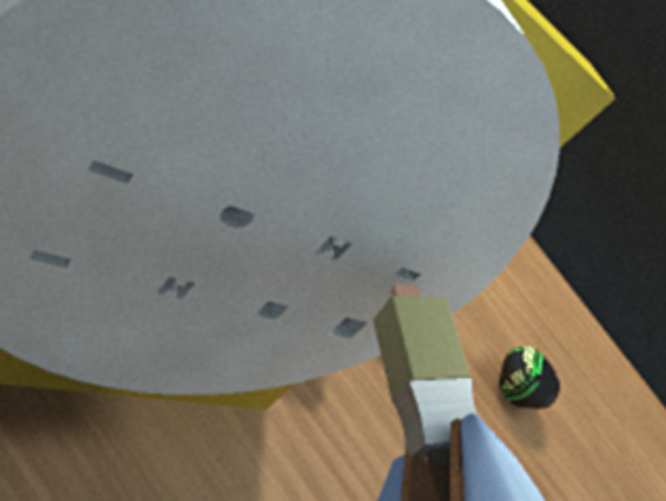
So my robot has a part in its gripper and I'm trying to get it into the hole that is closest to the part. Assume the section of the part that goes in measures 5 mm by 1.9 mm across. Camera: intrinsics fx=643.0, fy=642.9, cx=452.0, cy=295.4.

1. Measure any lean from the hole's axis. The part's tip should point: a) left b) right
a

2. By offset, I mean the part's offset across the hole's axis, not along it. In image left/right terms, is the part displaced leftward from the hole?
Yes

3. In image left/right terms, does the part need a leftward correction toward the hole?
No

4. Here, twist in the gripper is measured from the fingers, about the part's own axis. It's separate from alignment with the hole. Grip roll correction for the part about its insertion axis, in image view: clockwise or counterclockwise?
clockwise

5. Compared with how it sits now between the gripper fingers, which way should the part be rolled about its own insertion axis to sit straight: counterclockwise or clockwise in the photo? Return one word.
clockwise

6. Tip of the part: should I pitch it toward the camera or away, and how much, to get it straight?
Away, 4.8°
